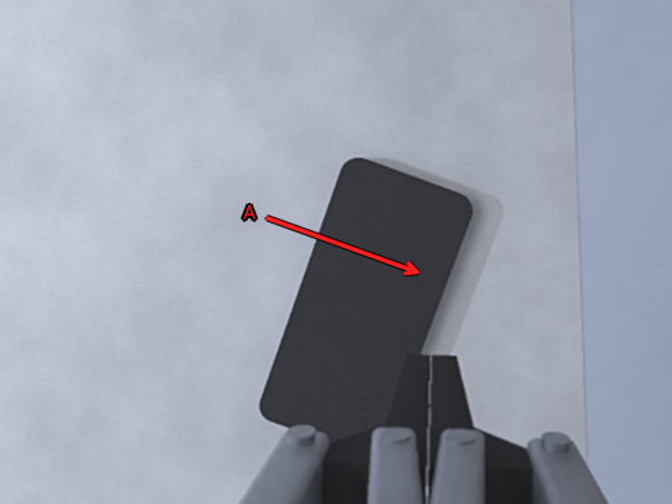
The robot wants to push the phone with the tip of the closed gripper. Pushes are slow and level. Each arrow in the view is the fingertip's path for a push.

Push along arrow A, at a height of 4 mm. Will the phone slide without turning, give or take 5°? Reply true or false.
false
